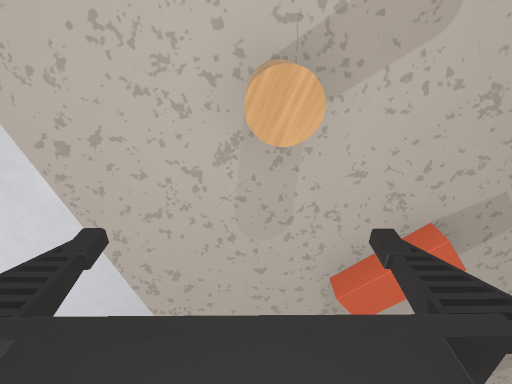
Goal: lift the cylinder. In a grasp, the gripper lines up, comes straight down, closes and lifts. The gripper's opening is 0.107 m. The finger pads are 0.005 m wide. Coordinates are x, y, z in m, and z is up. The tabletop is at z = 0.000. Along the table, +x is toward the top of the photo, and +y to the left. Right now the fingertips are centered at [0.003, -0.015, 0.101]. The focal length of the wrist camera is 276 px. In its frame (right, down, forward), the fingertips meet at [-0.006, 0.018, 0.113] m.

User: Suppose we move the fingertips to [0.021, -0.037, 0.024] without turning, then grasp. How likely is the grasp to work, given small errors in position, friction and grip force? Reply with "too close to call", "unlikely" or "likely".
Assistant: unlikely

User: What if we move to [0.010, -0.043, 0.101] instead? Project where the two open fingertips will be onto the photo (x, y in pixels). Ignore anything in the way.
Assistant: [175, 219] and [443, 220]

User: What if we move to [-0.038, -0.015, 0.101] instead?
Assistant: [129, 304] and [353, 303]

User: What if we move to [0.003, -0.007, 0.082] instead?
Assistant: [111, 210] and [339, 210]

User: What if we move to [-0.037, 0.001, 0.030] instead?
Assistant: [146, 220] and [298, 220]

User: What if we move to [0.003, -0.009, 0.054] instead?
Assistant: [135, 183] and [327, 184]

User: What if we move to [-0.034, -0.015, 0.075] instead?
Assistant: [146, 259] and [338, 258]

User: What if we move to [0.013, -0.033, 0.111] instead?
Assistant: [141, 227] and [436, 227]
